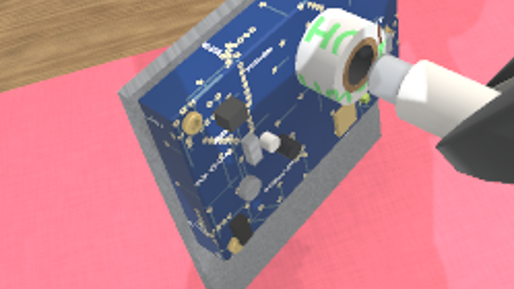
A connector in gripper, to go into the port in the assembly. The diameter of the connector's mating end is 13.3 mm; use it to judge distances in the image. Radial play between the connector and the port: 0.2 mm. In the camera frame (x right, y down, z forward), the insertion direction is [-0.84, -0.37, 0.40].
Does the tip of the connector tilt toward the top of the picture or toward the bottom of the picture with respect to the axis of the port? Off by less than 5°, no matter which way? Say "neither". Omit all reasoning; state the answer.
neither
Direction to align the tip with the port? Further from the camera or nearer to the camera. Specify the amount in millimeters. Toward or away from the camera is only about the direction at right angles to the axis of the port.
nearer, 0.1 mm
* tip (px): (375, 72)
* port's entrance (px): (360, 65)
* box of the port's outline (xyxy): [347, 44, 373, 85]
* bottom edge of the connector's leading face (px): (369, 85)
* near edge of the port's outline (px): (351, 60)
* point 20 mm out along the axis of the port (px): (414, 89)
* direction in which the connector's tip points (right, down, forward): [-0.84, -0.37, 0.40]
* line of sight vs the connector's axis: 63.6°
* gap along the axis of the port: 5.8 mm
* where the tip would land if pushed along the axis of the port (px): (360, 65)
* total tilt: 0.2°
